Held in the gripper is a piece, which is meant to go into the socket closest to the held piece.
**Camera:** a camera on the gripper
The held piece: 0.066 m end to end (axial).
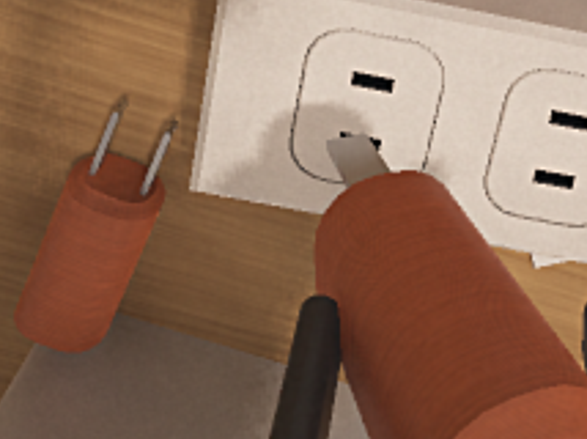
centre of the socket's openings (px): (366, 112)
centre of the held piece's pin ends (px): (347, 177)
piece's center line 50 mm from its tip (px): (471, 405)
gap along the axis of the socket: 24.3 mm
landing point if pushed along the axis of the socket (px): (364, 97)
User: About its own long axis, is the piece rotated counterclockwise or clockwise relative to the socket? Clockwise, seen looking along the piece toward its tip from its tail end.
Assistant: counterclockwise
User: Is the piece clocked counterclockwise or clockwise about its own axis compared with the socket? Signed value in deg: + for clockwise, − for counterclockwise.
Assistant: -12.3
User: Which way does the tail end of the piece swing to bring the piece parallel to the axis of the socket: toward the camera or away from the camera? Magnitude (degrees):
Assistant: away, 11.0°
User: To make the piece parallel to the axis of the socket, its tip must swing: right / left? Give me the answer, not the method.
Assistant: right
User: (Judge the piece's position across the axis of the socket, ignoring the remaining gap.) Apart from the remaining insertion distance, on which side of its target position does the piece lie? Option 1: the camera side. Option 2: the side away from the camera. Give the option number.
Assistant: 1
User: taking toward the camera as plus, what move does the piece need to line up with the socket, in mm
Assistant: -3.0 mm
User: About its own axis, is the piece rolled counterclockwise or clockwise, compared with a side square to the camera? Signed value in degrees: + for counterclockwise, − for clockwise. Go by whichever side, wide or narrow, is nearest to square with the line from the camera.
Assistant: -22.9
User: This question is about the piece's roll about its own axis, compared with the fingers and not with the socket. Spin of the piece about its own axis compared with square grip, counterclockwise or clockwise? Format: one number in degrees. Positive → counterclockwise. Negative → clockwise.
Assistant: 1.2
